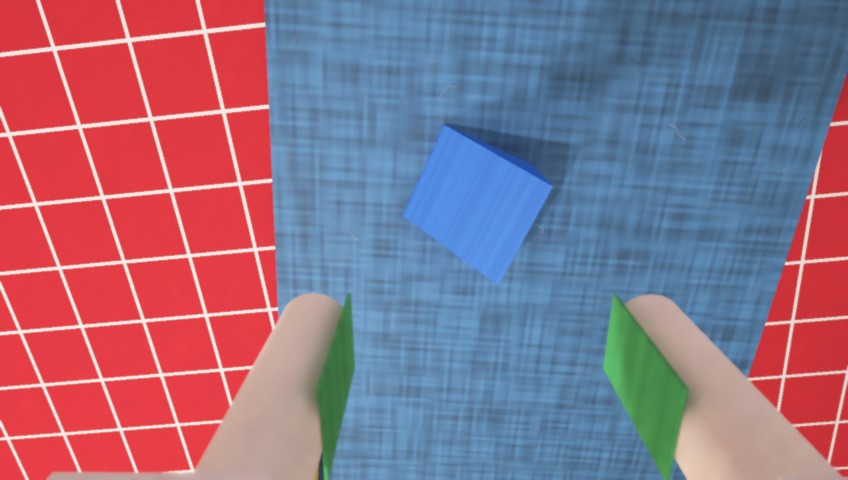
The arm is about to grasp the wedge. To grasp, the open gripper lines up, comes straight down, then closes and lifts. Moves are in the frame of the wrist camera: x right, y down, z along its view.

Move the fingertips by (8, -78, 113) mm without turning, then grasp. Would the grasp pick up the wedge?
No.

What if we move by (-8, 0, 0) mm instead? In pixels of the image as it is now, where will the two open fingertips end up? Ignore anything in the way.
(309, 331) and (564, 332)

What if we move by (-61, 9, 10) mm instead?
(70, 367) and (300, 368)
